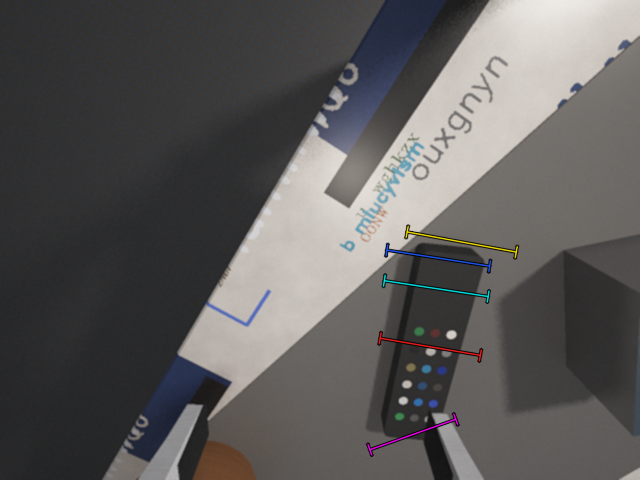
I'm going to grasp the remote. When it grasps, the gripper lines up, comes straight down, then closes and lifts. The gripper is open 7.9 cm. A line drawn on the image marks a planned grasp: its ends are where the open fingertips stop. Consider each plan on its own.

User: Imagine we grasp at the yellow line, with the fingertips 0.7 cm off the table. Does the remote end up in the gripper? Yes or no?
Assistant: No

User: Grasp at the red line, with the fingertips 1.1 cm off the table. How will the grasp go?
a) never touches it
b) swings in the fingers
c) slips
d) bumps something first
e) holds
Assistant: e

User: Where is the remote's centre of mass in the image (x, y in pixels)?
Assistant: (426, 348)

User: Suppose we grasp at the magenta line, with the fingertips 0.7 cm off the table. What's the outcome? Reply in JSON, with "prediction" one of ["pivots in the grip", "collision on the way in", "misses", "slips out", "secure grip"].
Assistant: {"prediction": "slips out"}
